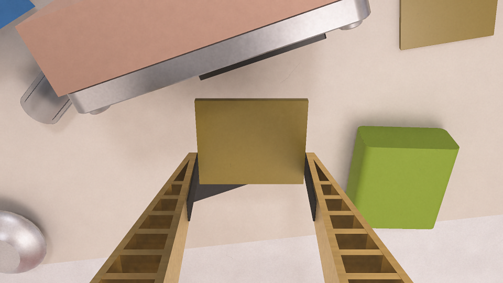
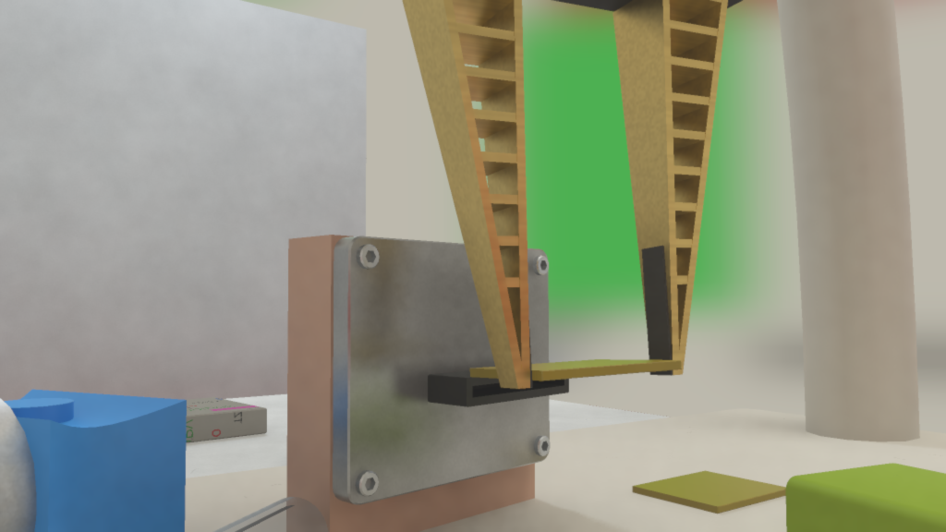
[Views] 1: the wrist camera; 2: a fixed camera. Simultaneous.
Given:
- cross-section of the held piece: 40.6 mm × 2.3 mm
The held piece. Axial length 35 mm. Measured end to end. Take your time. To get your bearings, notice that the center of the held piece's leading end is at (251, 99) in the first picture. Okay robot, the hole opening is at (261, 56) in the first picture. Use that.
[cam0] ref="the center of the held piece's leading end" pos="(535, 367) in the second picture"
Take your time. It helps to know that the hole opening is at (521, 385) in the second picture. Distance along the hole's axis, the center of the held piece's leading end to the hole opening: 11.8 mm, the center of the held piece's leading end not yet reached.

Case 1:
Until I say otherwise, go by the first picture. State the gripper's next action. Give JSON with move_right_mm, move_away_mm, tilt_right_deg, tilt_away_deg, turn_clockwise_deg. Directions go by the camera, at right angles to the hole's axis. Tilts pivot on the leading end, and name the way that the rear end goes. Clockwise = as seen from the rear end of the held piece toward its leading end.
{"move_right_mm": 8.7, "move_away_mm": 5.5, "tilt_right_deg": 19, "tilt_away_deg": 1, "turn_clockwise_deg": 1}
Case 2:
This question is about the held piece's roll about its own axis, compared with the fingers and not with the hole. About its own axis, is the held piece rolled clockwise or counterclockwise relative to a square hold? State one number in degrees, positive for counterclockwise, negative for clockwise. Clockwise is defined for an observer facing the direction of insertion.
0
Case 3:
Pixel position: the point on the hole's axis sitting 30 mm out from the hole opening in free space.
(286, 126)
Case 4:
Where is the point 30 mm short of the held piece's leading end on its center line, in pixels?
(251, 171)
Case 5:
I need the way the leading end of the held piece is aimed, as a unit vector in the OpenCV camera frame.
[0.00, -0.89, -0.46]
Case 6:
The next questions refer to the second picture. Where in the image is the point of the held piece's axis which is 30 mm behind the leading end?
(601, 369)
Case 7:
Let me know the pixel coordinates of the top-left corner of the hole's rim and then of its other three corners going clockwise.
(472, 386), (564, 375), (564, 385), (472, 397)
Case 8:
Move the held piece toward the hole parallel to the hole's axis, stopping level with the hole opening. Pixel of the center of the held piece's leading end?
(503, 365)
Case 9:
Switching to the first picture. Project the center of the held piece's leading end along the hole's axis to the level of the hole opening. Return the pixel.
(240, 69)
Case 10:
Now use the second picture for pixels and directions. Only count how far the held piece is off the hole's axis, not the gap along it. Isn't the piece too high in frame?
Yes
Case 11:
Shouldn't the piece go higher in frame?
No
